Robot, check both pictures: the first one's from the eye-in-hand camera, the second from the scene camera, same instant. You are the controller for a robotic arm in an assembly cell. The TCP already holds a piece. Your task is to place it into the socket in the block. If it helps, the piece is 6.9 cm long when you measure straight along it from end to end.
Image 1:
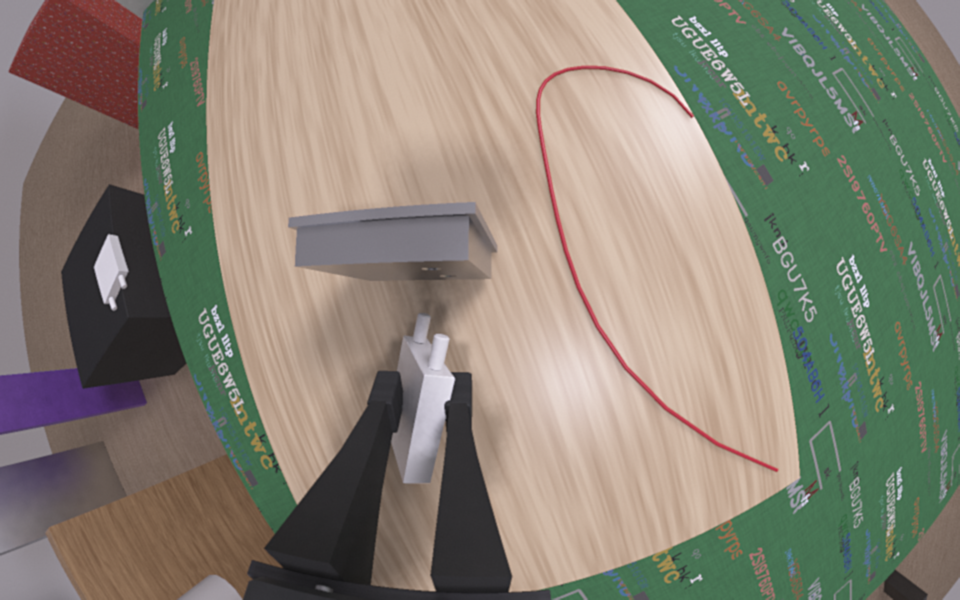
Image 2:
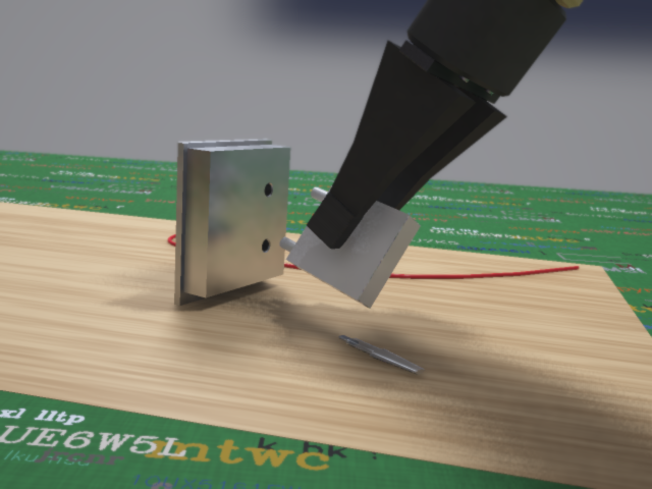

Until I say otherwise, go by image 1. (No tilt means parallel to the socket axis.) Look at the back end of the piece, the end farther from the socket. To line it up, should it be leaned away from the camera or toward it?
Toward it

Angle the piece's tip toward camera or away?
away

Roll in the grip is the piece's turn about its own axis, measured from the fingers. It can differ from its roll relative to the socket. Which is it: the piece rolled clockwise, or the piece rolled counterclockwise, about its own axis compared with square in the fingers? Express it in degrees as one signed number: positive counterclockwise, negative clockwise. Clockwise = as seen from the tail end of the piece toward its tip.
-21

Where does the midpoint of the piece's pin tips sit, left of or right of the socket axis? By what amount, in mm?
Left, 3.5 mm

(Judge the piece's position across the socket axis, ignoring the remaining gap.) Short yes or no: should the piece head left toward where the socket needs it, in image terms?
No

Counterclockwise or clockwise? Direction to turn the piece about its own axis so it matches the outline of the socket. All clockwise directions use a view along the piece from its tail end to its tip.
Counterclockwise

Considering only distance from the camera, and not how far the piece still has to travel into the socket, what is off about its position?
It is too close to the camera

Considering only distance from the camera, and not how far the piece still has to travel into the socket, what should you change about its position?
Move it farther from the camera
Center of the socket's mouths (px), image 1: x=440, y=272
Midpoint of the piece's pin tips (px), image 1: x=432, y=324
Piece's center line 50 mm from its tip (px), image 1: x=412, y=421
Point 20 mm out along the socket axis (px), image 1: x=440, y=317
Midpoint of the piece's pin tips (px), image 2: x=298, y=217
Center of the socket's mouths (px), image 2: x=267, y=218
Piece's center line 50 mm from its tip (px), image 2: x=362, y=248
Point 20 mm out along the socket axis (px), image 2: x=296, y=223
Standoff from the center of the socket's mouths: 23.1 mm
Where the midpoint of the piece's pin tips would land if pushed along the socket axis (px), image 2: x=265, y=211
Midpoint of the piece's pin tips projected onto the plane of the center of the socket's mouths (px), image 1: x=432, y=272
